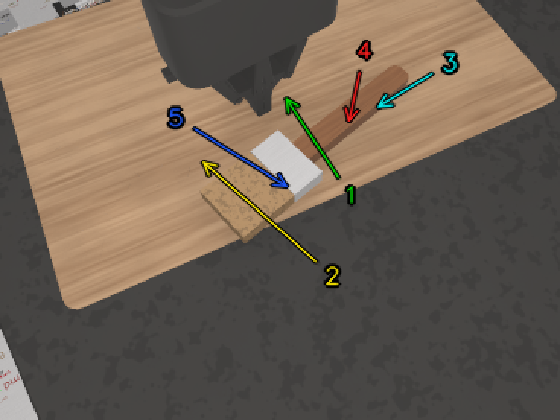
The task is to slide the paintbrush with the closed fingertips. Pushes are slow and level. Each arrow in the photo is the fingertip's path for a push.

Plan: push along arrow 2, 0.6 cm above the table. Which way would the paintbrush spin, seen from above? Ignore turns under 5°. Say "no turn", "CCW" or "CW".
CW
